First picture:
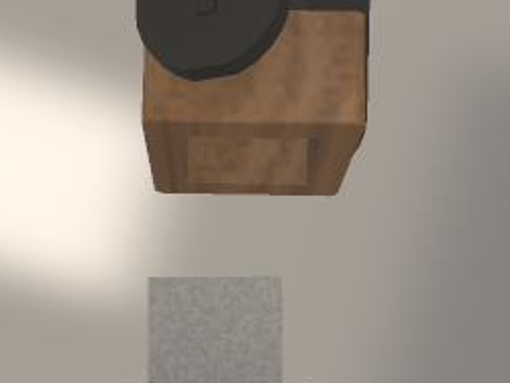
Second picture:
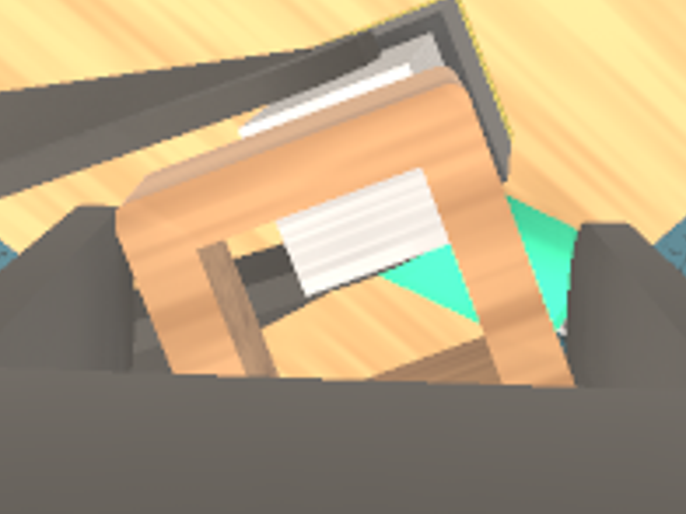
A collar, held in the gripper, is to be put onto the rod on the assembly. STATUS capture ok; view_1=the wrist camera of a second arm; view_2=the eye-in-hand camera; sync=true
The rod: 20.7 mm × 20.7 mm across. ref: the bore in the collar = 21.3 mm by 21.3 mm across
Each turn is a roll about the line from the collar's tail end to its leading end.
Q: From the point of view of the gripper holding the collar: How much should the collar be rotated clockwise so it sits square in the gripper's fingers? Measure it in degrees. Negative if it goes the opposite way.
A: 22
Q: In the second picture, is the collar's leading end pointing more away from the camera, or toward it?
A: away
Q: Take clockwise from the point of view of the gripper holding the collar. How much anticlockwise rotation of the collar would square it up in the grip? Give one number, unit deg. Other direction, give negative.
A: -22
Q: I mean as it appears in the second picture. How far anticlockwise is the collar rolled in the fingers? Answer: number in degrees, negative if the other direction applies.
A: 22
